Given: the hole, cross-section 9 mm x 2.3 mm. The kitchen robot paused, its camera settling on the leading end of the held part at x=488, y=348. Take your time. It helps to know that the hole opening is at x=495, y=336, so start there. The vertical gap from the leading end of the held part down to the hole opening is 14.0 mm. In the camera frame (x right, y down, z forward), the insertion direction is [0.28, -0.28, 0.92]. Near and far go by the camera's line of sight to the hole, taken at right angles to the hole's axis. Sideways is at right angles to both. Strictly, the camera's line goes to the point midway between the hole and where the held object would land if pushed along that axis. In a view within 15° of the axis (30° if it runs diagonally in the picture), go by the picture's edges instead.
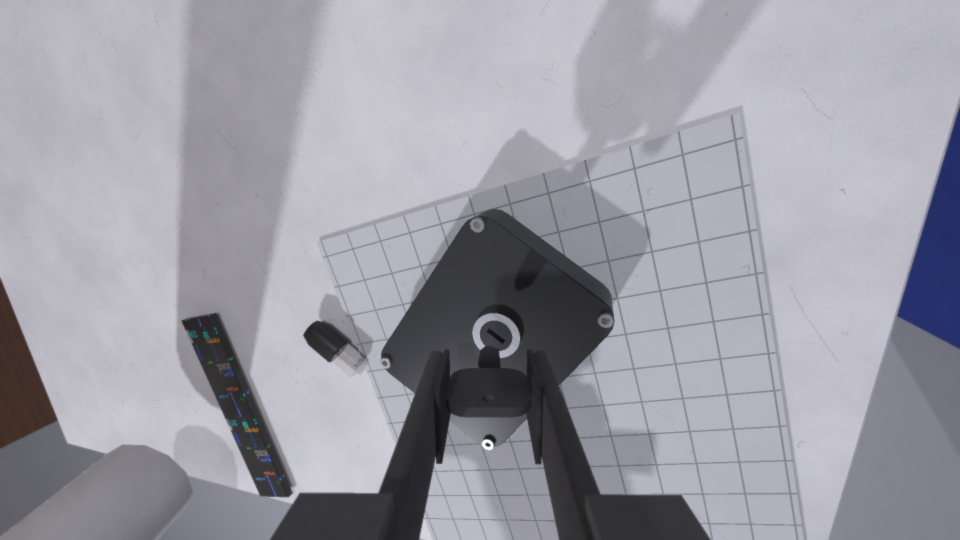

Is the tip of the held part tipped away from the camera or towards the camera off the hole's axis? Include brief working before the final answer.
Tip at x=488, y=348
30 mm back along its center line: x=488, y=384
If it were straight, that would be at x=464, y=391
The difference has a component of 15.4 px towards the camera
At about 2.5 px/mm, that's 15.4 / 2.5 = 6.2 mm
Its back end leans asin(6.2 / 30) = 12° that way, so its tip points away from the camera
=> away

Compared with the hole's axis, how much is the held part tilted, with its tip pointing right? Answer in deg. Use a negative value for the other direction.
-11

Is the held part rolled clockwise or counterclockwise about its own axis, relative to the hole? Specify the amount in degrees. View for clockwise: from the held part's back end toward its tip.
counterclockwise, 35 deg

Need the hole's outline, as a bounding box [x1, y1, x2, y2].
[486, 327, 505, 344]

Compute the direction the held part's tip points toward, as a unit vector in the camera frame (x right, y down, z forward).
[0.02, -0.19, 0.98]

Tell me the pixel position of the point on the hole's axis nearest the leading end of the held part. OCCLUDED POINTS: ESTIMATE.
x=487, y=351

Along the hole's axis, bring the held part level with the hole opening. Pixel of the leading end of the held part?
x=496, y=333
